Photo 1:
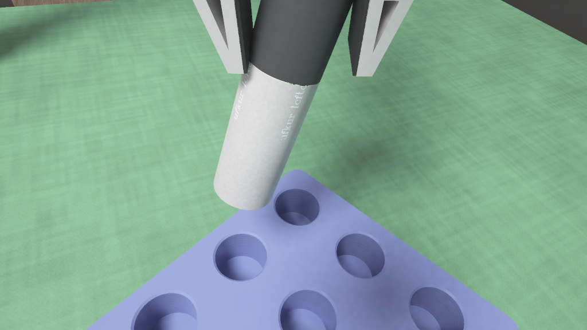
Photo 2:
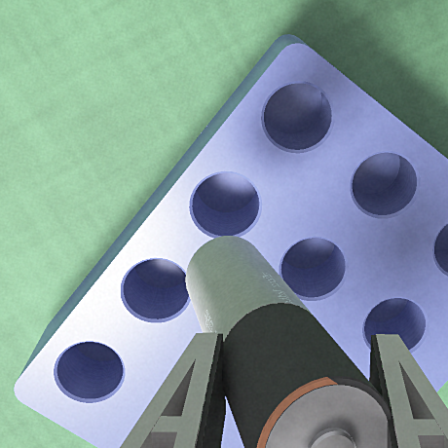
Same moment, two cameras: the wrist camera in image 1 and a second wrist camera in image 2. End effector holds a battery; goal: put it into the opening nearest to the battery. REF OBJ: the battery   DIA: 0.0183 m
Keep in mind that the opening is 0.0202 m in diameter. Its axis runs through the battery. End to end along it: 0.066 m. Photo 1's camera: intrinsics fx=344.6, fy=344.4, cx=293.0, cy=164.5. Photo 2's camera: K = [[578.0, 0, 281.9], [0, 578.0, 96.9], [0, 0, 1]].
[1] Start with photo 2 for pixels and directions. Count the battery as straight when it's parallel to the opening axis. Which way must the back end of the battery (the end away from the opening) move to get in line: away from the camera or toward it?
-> Away from the camera
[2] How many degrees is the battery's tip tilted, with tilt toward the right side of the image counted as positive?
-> -12°
